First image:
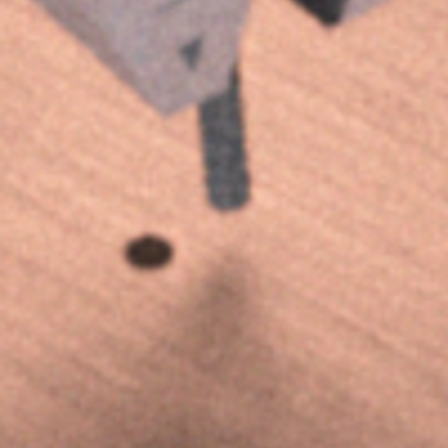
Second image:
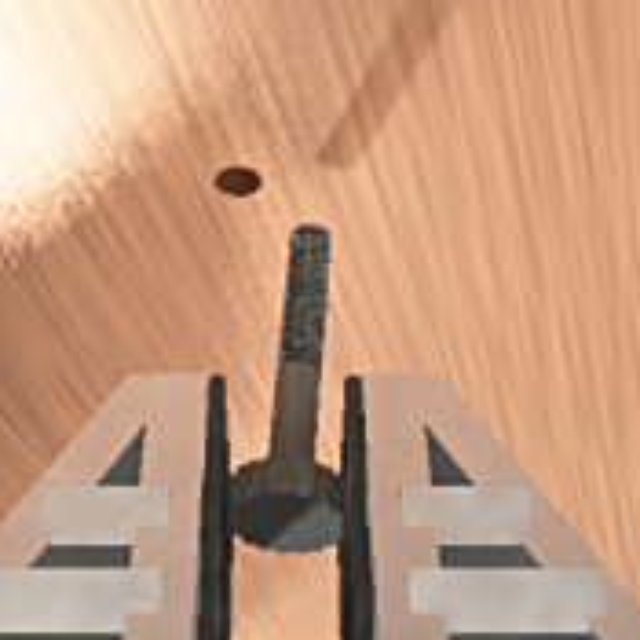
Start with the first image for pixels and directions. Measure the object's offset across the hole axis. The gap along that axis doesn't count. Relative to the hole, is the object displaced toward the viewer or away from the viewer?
Away from the viewer
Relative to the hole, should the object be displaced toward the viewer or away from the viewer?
Toward the viewer
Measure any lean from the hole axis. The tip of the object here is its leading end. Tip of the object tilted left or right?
Right
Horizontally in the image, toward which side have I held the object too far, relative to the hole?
The right.
